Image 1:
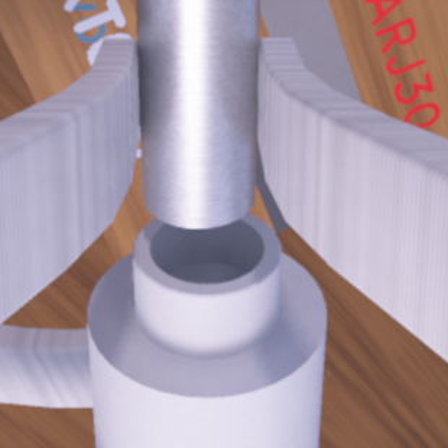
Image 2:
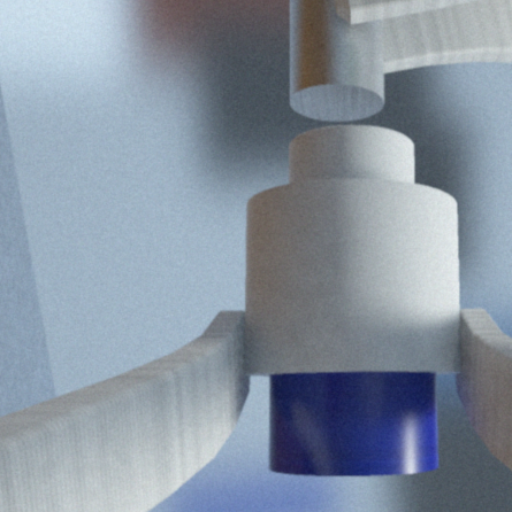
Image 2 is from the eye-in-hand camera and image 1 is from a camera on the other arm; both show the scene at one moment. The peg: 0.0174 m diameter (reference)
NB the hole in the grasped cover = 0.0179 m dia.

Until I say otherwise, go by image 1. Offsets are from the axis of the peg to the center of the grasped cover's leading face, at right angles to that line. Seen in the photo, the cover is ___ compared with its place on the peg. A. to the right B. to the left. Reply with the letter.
A
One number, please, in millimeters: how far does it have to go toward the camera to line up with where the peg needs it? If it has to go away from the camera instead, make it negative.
-3 mm
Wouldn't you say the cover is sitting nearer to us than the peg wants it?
Yes
